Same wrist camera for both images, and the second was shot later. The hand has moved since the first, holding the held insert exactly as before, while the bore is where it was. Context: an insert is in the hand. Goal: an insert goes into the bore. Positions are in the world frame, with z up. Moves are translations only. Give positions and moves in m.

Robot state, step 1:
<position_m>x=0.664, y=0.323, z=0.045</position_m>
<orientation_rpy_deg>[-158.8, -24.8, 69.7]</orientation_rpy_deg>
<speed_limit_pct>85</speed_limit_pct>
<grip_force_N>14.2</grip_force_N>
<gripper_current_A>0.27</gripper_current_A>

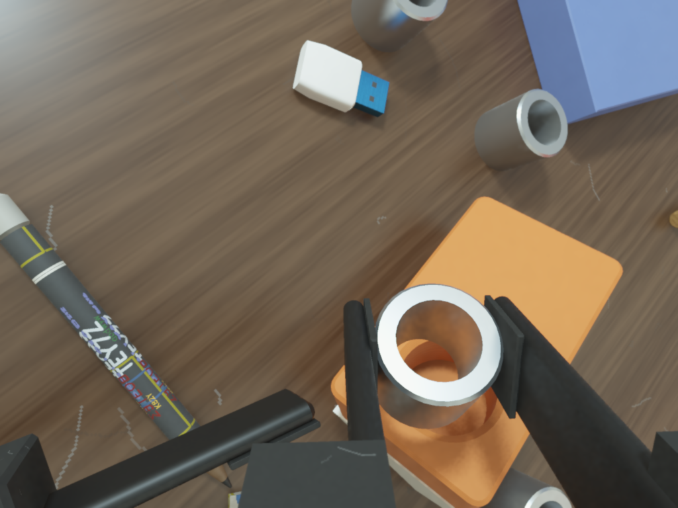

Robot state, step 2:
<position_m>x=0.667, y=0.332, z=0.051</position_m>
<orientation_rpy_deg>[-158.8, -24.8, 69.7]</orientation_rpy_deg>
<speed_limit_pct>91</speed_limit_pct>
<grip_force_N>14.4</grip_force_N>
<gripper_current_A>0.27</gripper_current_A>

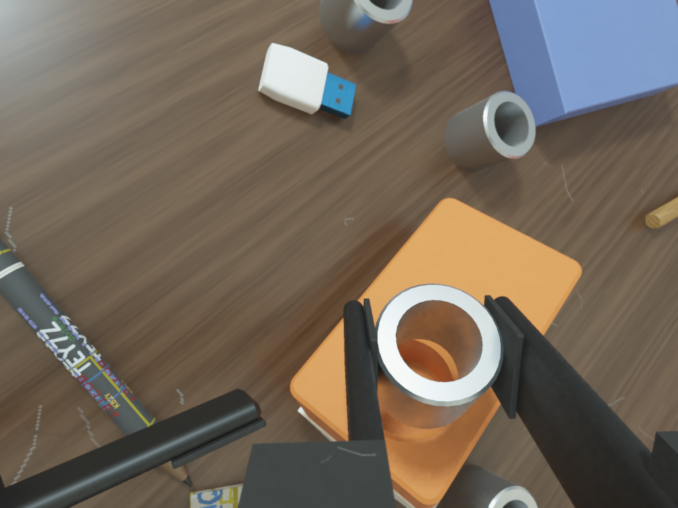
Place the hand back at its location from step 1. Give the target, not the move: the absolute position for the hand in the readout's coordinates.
x=0.664, y=0.323, z=0.045

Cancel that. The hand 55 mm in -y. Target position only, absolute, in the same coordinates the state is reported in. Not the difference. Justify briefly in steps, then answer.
Now at x=0.667, y=0.332, z=0.051
Move by x=0.000, y=-0.055, z=0.000
x: 0.667 + 0.000 = 0.667
y: 0.332 - 0.055 = 0.277
z: 0.051 + 0.000 = 0.051
So: x=0.667, y=0.277, z=0.051

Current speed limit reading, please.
91%
